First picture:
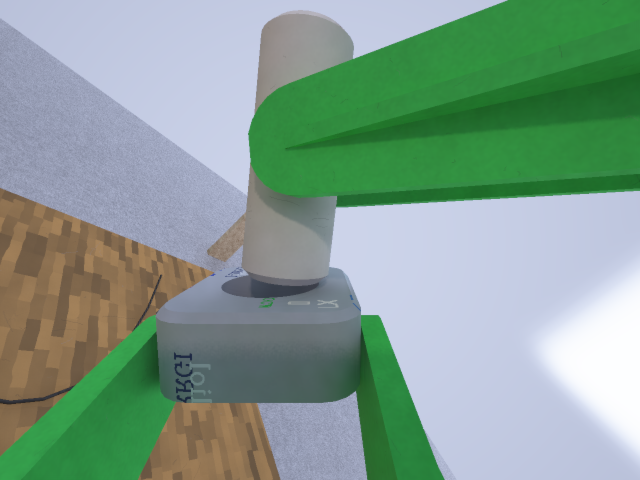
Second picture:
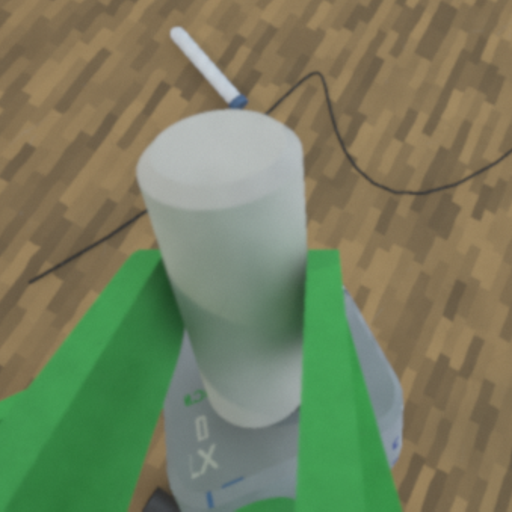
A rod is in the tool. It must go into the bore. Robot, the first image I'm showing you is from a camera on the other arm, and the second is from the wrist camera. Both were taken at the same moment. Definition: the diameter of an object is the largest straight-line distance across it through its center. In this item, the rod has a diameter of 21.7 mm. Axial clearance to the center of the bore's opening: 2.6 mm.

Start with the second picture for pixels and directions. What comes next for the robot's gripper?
Tilt the rod's back end 6.2° to the far side, pivoting on its leading end. Shift the rod 2.7 mm right and 4.2 mm to the far side. Then guide it straight in.
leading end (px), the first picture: [285, 276]
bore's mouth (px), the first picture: [271, 283]
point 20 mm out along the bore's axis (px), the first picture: [270, 207]
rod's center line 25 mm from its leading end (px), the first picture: [294, 176]
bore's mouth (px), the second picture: [271, 361]
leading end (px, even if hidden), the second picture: [260, 374]
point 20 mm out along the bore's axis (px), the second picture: [258, 296]
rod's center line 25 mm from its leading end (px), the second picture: [246, 298]
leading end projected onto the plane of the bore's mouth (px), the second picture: [262, 382]
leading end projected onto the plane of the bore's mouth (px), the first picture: [285, 286]
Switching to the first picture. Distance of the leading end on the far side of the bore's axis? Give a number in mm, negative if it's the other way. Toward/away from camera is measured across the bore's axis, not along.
-3.6
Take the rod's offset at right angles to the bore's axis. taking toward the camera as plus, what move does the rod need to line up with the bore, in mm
-3.6 mm
